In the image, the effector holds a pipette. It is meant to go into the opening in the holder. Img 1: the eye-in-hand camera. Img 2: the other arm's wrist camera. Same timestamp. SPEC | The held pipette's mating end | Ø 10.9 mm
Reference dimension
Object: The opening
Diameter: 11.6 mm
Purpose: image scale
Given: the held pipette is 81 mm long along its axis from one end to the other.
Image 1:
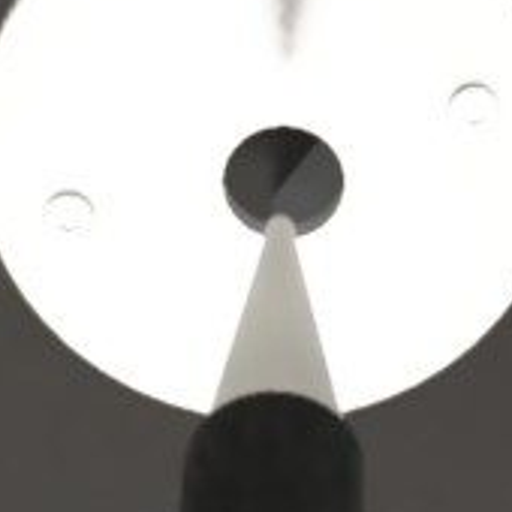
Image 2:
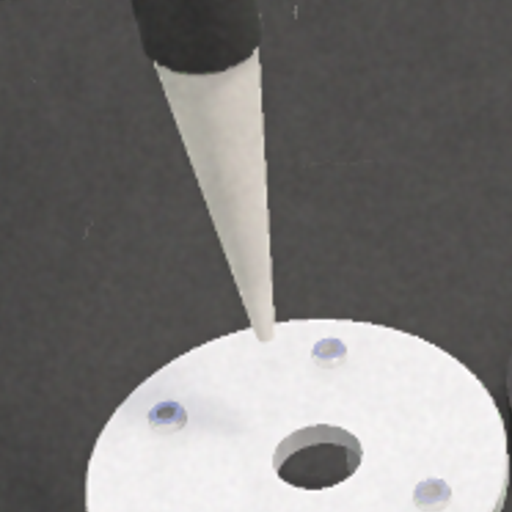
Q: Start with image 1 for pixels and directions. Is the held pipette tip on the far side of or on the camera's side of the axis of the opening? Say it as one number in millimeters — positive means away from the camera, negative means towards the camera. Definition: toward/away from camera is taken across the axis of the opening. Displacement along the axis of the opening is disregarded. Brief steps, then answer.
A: Image 1: leading end at (280, 227), opening at (283, 183)
Image 2: leading end at (265, 336), opening at (317, 456)
Let g be the gap along the axis, d the offset away from image 1's camera, and s the offset to the right in image 1
s ≈ -0.2 mm
In image 1 it looks 3.7 mm out along the axis: 0.38 g + 0.92 d = 3.7
In image 2 it looks 15.4 mm out along the axis: 0.7 g - 0.44 d + 0.57 s = 15.4
Solving: g = 19.6 mm, d = -4.1 mm
Answer: -4.1
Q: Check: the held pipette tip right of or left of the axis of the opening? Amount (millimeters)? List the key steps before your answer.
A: Leading end at (280, 227), opening at (283, 183)
Gap along the axis ≈ 19.7 mm
Pushed straight in, it lands at (282, 141)
Its miss has a component of 2.3 px left
Scale that way ≈ 10.98 px/mm
Offset = 2.3 / 10.98 = 0.2 mm
Answer: 0.2 mm left
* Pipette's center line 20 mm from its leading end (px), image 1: (277, 331)
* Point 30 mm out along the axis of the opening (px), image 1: (280, 325)
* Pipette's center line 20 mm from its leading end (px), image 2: (238, 205)
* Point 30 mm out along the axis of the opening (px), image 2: (283, 279)
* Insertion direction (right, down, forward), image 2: [0.00, 0.67, 0.74]
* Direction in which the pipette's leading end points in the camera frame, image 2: [0.00, 0.67, 0.74]
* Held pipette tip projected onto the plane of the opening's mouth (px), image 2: (289, 448)
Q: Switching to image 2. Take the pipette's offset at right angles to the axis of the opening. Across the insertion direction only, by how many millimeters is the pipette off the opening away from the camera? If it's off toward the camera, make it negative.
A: +2.4 mm
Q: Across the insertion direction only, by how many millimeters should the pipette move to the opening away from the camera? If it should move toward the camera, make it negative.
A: -2.4 mm
